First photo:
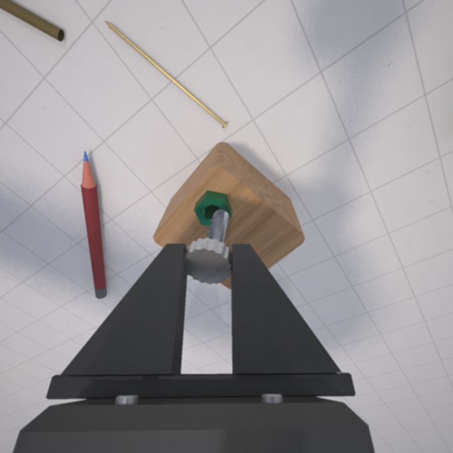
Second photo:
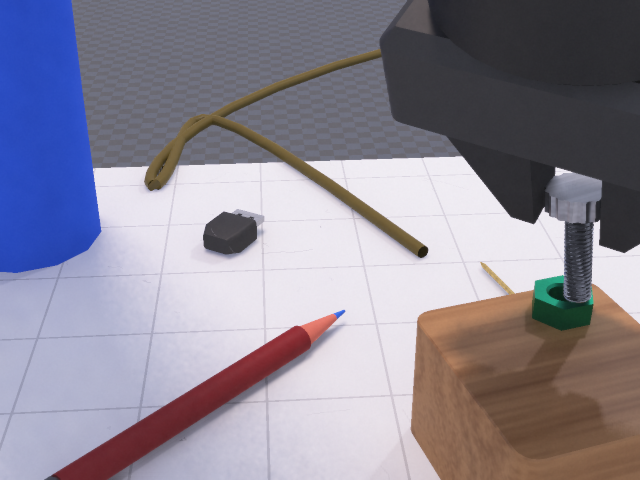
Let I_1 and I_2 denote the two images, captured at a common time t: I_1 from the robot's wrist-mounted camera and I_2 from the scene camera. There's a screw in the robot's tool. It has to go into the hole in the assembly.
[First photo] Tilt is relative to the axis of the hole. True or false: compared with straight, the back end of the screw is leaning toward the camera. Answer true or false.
false
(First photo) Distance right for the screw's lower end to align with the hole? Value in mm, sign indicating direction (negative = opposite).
-4.4
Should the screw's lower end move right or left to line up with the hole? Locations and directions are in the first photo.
Left
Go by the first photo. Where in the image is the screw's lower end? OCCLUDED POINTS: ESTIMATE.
(221, 216)
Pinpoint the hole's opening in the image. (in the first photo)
(212, 213)
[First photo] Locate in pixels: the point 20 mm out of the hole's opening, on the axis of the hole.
(208, 237)
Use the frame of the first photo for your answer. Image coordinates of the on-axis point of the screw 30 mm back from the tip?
(209, 257)
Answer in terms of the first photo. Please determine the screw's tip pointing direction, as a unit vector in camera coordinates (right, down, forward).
[0.14, -0.59, 0.79]
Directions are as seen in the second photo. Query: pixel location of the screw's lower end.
(577, 296)
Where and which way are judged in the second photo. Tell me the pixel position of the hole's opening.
(563, 291)
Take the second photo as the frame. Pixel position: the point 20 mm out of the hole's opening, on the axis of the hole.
(572, 232)
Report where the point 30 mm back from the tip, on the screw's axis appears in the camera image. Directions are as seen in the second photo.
(579, 203)
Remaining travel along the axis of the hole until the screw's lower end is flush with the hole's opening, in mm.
0.6 mm
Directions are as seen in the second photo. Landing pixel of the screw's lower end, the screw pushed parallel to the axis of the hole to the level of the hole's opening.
(577, 297)
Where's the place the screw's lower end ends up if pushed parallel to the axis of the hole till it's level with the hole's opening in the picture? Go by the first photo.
(221, 215)
